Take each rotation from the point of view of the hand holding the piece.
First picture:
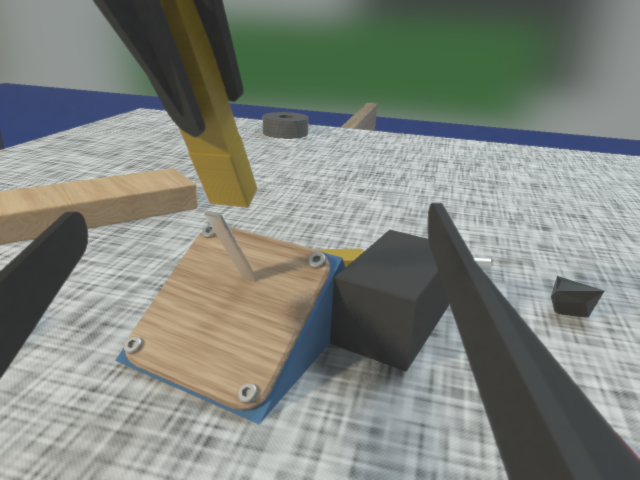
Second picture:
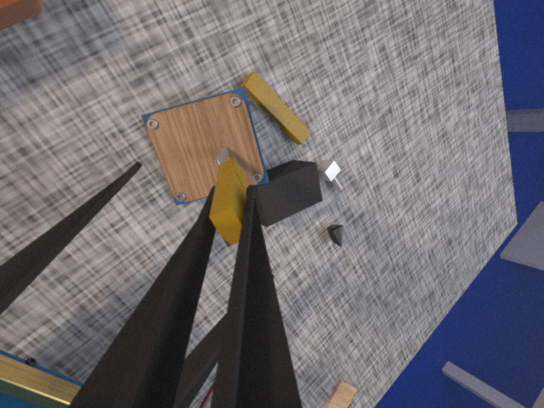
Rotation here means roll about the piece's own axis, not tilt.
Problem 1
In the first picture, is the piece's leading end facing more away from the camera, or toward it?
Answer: away
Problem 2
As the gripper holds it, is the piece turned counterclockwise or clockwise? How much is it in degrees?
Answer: counterclockwise, 23 deg
